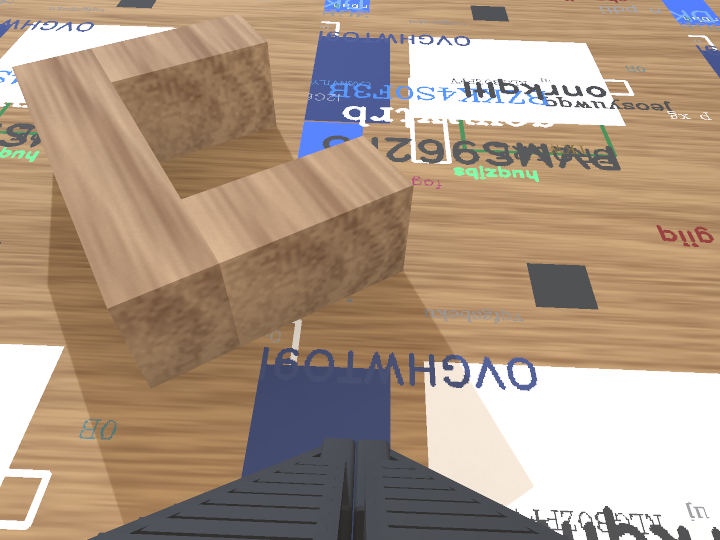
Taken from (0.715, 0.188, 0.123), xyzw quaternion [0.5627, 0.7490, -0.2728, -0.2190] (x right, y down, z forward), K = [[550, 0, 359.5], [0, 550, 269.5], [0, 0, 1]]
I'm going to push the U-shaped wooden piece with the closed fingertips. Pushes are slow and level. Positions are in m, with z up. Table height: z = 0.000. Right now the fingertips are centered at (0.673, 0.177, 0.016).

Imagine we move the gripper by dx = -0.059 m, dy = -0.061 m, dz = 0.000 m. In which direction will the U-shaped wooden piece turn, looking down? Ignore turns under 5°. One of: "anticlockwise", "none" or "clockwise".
none

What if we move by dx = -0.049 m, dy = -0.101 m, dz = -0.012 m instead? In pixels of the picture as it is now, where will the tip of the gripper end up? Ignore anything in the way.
(78, 231)

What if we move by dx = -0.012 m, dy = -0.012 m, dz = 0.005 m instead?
(318, 382)

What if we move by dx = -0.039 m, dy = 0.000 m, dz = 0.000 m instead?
(399, 308)
